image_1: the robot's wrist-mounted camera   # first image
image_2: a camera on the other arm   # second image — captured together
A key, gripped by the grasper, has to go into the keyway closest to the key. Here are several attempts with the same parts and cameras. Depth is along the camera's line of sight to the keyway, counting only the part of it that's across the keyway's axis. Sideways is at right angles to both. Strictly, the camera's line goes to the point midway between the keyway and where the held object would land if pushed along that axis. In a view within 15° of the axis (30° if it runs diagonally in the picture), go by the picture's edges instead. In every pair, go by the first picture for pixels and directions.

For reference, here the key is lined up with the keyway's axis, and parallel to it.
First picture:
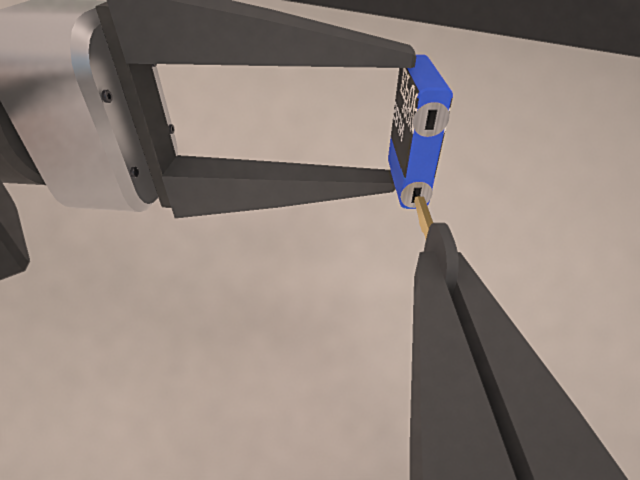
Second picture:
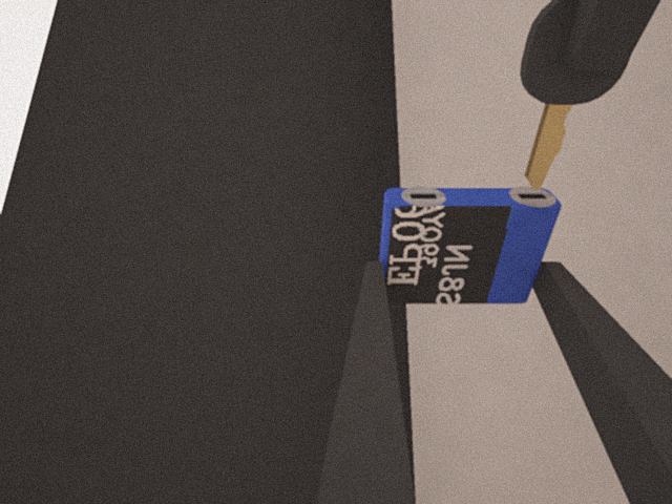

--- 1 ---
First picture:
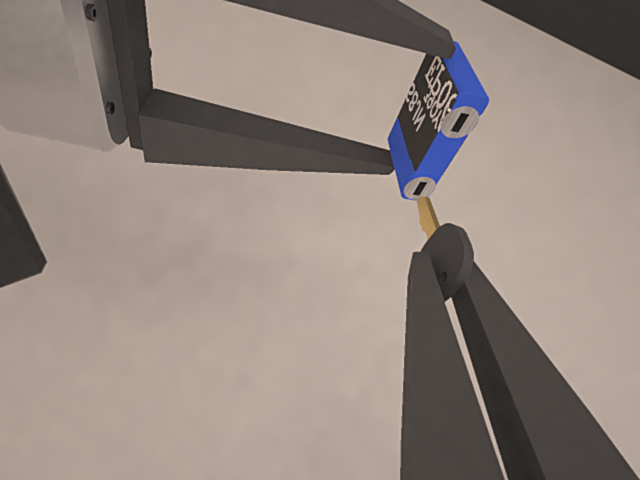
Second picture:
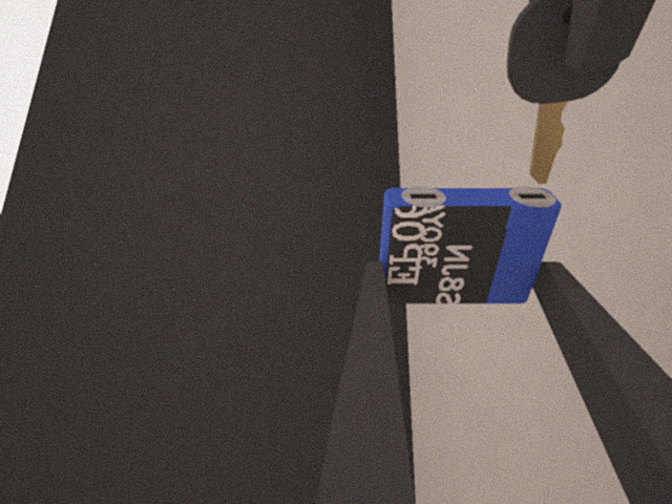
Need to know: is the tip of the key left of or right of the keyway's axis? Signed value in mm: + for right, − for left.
-1
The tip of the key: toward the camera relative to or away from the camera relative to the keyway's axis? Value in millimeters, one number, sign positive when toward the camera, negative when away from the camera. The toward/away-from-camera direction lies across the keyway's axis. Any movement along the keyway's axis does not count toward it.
-1
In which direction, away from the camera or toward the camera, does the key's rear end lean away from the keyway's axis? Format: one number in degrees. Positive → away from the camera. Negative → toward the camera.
-11
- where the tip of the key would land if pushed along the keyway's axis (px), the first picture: (418, 190)
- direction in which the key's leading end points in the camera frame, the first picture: [-0.01, -0.66, 0.75]
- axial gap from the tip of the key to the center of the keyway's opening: 5 mm

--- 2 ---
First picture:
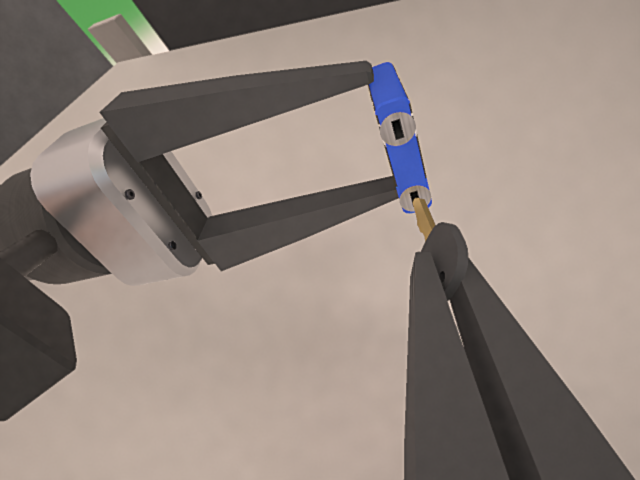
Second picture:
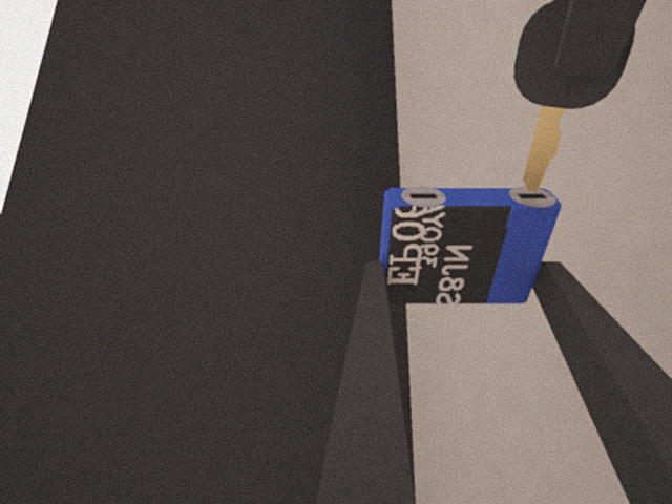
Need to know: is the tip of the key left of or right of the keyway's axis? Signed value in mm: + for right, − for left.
0
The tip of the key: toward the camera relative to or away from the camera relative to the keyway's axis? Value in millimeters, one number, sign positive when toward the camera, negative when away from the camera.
0
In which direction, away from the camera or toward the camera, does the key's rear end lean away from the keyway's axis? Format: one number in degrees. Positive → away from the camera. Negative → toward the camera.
-1
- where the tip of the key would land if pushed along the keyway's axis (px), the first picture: (415, 198)
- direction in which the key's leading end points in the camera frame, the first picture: [-0.03, -0.64, 0.77]
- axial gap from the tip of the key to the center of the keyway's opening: 2 mm

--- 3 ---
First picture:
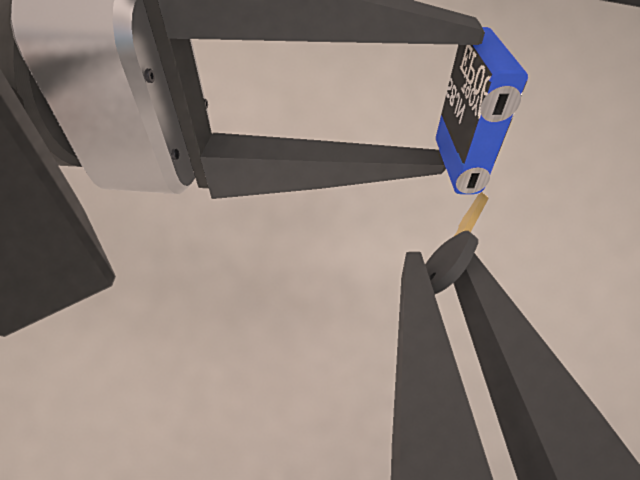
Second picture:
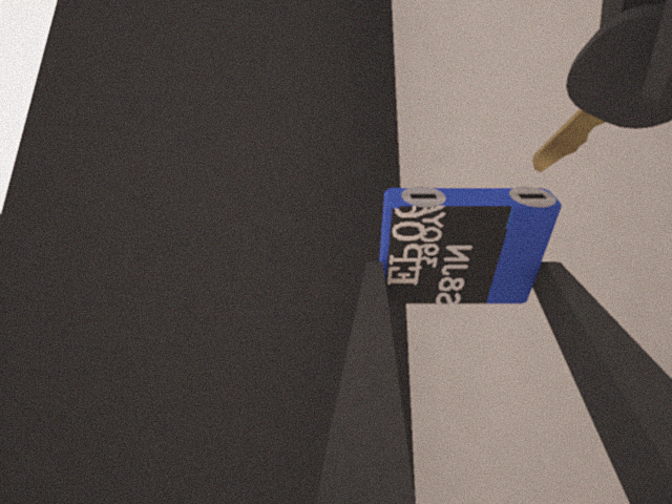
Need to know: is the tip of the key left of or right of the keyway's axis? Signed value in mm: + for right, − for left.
1
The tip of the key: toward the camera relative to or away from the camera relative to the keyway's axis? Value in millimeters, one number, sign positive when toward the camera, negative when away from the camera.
-1
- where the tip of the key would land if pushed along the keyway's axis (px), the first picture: (476, 180)
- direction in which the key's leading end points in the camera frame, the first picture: [0.55, -0.69, 0.47]
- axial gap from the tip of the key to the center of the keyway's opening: 9 mm
